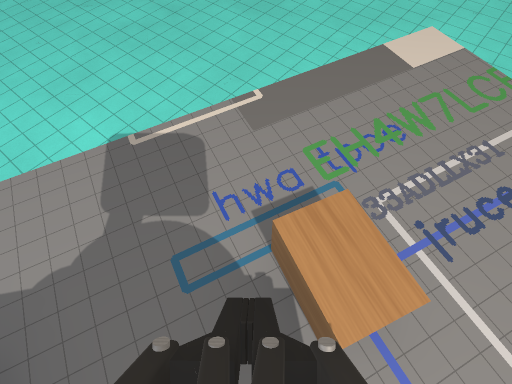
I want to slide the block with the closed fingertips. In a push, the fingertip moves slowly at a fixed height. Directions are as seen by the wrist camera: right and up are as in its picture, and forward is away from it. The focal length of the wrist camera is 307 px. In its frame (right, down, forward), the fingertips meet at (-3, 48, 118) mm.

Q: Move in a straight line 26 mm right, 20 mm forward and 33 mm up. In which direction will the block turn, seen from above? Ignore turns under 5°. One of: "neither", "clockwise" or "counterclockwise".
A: clockwise

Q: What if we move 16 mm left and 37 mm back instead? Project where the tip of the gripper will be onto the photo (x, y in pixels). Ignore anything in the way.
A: (184, 372)

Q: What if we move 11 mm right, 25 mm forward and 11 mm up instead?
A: (275, 270)

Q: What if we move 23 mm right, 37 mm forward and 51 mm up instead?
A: (297, 185)

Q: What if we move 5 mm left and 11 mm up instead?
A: (237, 287)

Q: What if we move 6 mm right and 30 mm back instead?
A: (268, 358)

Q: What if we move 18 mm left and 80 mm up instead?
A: (201, 106)
